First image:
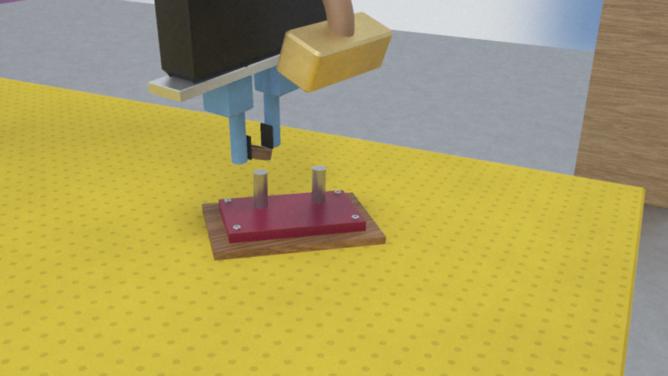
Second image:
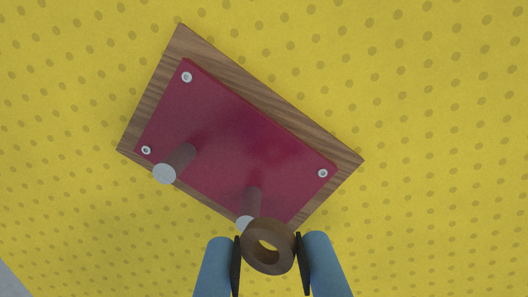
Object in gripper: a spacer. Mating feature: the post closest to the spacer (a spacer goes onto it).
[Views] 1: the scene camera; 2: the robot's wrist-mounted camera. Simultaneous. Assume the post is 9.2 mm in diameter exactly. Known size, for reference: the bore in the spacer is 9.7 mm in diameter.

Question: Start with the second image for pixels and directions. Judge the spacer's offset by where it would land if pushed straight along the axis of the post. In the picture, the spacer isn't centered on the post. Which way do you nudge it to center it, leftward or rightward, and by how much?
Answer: Leftward, 9.6 mm

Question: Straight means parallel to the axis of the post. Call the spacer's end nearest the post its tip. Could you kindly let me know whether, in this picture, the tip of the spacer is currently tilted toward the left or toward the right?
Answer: The tip is tilted toward the right.

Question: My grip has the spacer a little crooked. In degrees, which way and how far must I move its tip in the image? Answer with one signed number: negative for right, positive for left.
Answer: 16°

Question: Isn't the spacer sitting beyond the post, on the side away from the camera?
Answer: No

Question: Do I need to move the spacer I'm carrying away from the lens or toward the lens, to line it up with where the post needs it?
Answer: I need to move it away from the lens.
